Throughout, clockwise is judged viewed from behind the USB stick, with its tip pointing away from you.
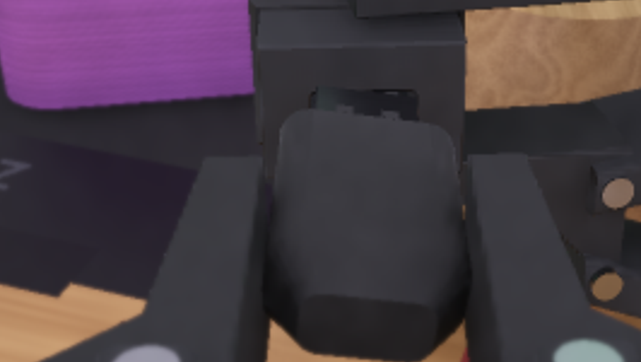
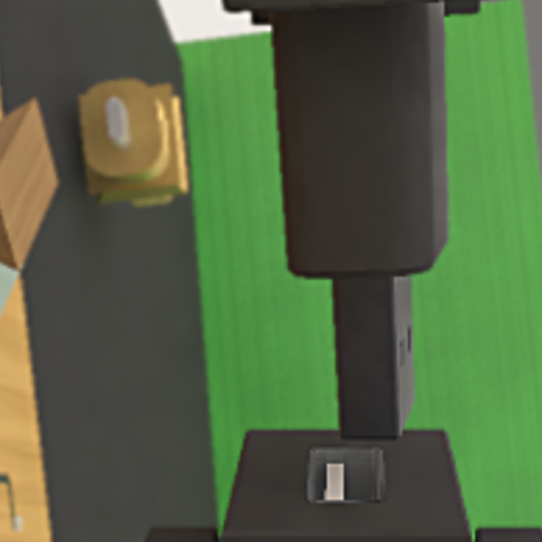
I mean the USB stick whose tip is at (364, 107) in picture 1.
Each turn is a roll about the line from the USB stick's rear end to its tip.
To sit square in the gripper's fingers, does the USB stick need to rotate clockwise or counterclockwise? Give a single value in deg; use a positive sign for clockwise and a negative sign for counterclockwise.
-8.3
